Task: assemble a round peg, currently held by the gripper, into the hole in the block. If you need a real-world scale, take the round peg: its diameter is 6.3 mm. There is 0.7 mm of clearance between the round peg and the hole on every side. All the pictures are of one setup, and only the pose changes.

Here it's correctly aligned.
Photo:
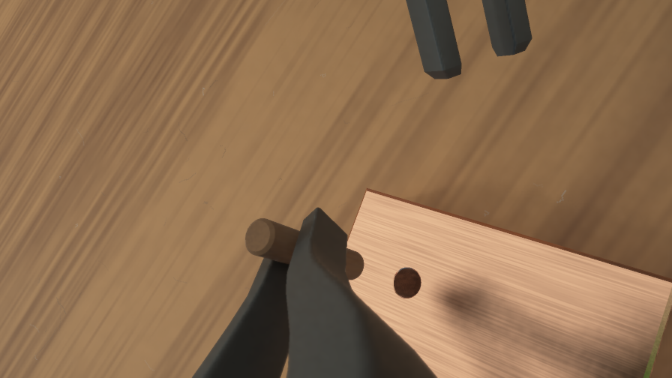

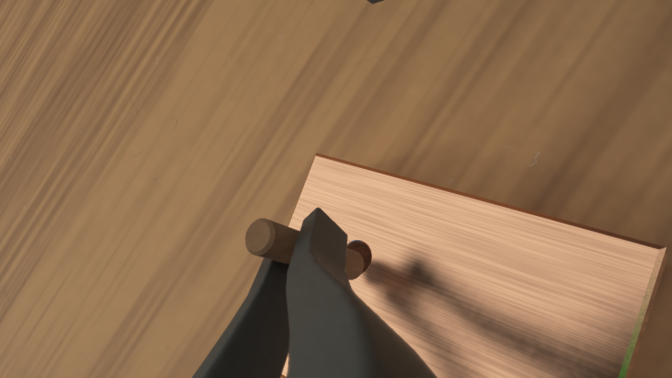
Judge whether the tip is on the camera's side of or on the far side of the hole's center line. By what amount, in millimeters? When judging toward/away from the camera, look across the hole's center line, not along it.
Camera's side, 2.7 mm
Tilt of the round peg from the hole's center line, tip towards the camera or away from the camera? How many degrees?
0°

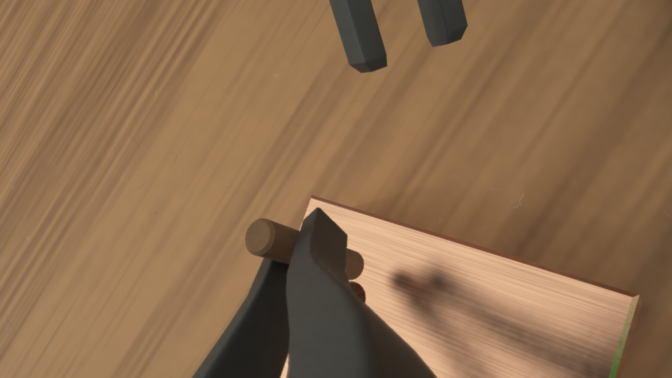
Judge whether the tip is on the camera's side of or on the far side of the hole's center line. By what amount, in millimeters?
Camera's side, 5.5 mm
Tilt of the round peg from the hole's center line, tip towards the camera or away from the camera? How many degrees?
0°

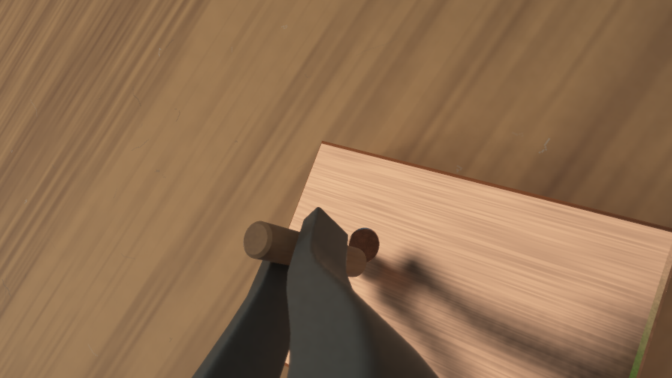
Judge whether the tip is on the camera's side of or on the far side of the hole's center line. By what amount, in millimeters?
Camera's side, 1.6 mm
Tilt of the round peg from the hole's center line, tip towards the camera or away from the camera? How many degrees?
Towards, 1°

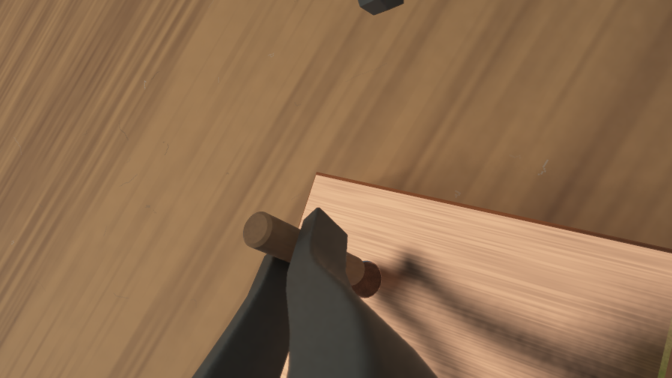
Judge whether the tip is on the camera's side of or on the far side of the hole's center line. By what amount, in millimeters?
Far side, 1.5 mm
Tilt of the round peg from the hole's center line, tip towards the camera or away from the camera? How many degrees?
Towards, 3°

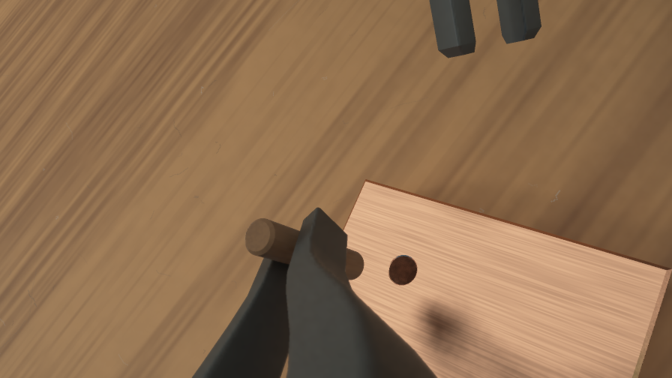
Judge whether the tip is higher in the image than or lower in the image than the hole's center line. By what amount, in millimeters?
Lower, 5.8 mm
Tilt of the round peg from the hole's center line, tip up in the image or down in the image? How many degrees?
Up, 5°

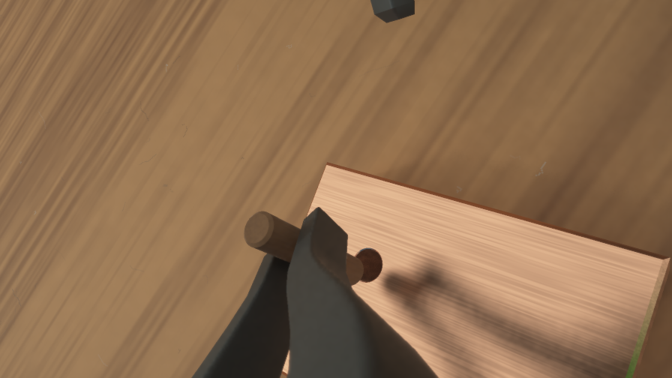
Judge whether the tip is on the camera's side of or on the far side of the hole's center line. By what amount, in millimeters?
Camera's side, 2.4 mm
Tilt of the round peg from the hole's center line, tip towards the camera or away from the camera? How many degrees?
Towards, 2°

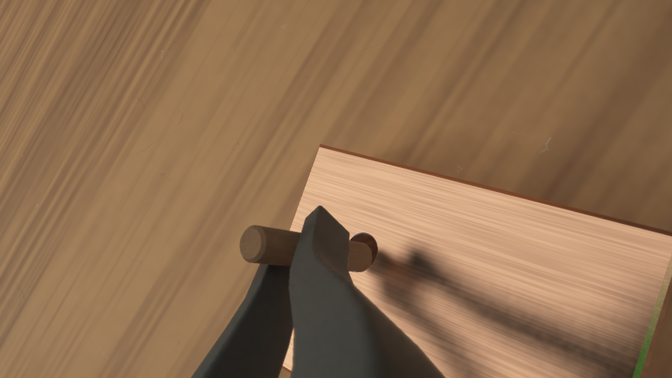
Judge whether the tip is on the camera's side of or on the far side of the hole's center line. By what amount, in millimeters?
Camera's side, 2.2 mm
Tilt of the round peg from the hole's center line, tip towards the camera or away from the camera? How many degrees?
Towards, 4°
